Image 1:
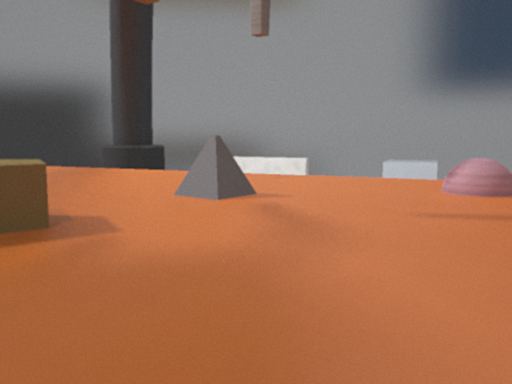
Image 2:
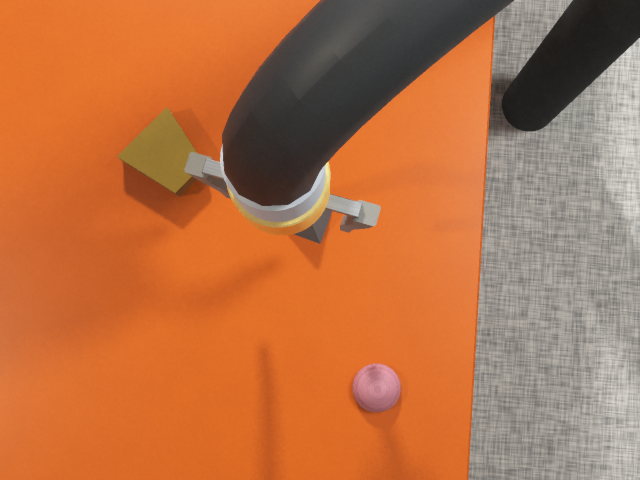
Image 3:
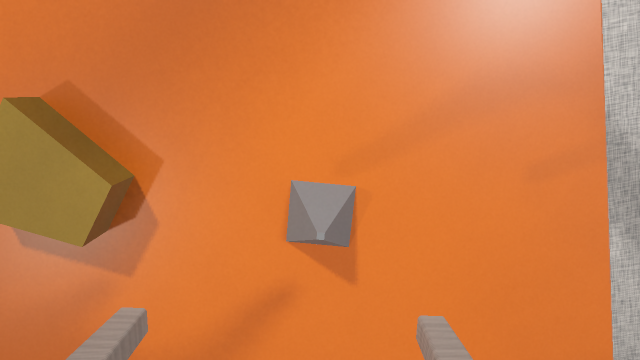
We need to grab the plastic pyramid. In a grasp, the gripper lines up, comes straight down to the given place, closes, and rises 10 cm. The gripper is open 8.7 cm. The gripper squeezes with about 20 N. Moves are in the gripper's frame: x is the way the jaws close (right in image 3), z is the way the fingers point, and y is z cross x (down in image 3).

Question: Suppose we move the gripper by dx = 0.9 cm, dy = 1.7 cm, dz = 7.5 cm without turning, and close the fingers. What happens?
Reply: The fingers miss it, and close on air.

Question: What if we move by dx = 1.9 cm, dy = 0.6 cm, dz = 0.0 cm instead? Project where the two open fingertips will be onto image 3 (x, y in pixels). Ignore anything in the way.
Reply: [205, 340] and [471, 347]

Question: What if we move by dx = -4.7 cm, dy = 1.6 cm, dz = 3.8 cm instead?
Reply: [77, 302] and [283, 308]
